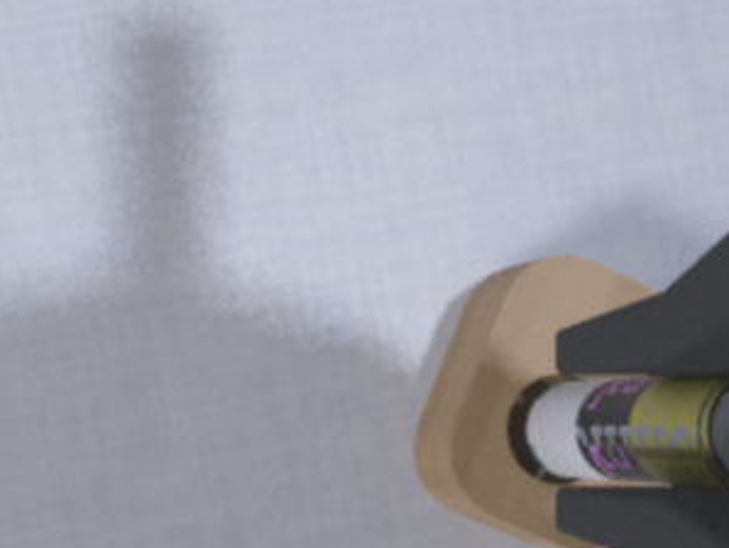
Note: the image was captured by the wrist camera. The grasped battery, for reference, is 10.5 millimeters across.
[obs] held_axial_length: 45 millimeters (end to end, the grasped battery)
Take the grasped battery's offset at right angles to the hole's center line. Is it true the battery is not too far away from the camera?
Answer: No
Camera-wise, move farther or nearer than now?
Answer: Nearer
